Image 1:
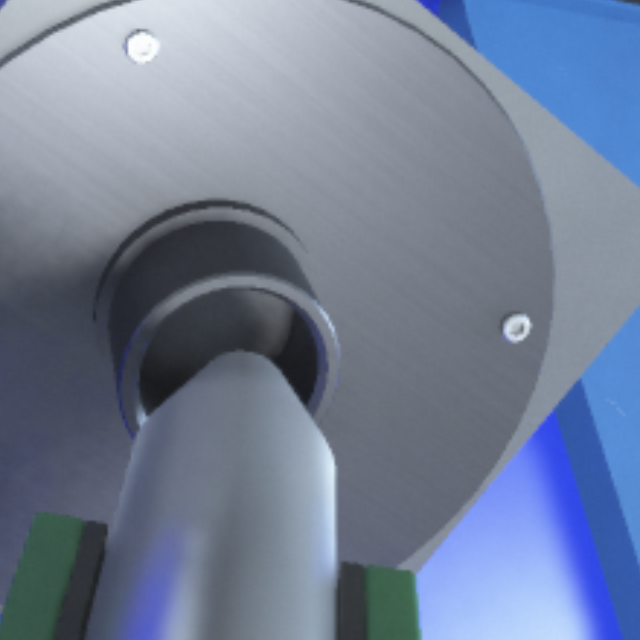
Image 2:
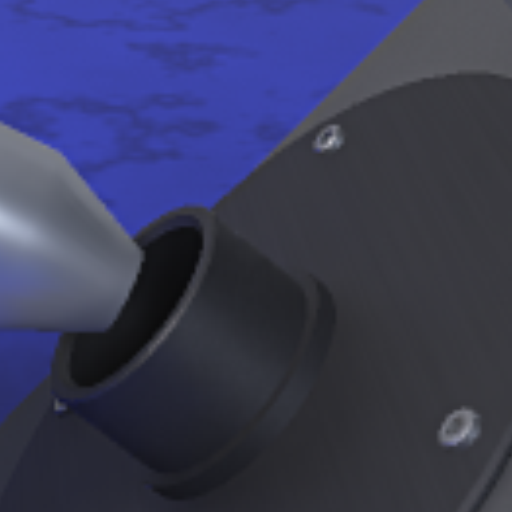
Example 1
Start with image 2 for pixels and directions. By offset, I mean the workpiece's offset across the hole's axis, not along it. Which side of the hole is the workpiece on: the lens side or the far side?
the lens side
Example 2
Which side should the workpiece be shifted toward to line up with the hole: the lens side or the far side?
the far side
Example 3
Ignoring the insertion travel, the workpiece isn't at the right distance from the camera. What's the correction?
Move it farther from the camera.
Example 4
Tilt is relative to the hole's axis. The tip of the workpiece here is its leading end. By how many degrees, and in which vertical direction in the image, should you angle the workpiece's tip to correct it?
12.4° down
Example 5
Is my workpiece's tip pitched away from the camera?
No.
